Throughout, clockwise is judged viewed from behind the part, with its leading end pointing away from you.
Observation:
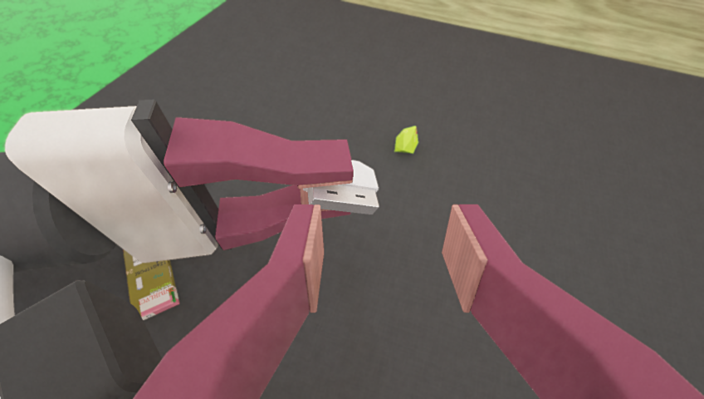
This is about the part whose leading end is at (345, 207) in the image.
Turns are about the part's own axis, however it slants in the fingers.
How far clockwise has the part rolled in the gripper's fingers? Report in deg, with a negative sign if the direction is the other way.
-22
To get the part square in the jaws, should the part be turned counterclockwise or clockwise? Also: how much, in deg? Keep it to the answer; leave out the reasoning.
Clockwise, 22°
